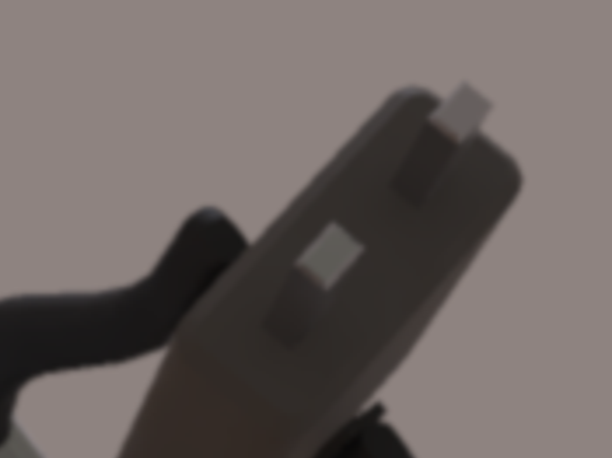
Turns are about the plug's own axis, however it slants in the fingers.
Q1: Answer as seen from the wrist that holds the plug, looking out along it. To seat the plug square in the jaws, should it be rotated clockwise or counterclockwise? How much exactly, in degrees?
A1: counterclockwise, 12.0°
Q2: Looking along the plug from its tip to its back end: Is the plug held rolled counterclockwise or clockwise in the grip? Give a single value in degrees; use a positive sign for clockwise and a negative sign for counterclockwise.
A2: -12.0
